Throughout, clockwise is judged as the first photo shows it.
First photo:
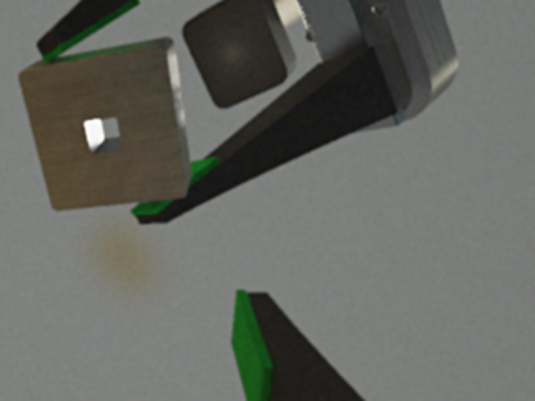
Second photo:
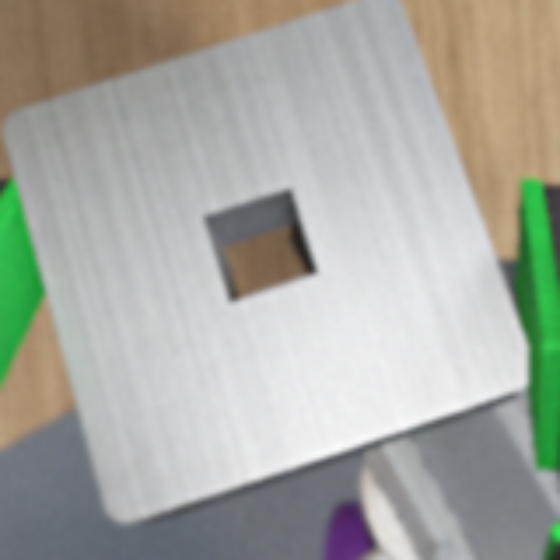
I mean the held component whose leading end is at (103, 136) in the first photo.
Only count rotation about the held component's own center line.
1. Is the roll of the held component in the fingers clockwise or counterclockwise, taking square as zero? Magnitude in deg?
clockwise, 19 degrees
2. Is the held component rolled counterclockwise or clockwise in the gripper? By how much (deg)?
clockwise, 19 degrees
